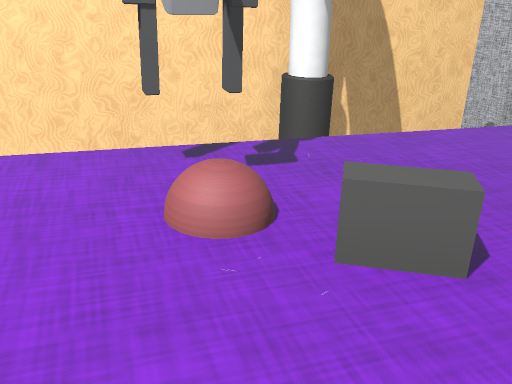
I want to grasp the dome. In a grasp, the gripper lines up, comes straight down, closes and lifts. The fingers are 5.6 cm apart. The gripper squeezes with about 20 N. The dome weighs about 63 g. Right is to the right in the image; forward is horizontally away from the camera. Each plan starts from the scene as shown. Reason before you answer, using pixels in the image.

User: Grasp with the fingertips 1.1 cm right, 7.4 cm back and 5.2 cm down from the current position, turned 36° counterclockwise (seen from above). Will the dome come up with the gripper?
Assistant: Open fingertips: (168, 193) and (220, 173)
Their height above the table: 1.0 cm
Way in: a finger hits the dome at (178, 177).
Answer: No

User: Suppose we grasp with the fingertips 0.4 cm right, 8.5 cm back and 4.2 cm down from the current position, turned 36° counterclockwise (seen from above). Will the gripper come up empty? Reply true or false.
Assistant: Open fingertips: (154, 184) and (210, 164)
Their height above the table: 2.1 cm
Way in: clear.
The fingers overlap it by 0.9 cm from their tips.
They meet a corner or a slope.
That's too steep for friction to hold.
Answer: true
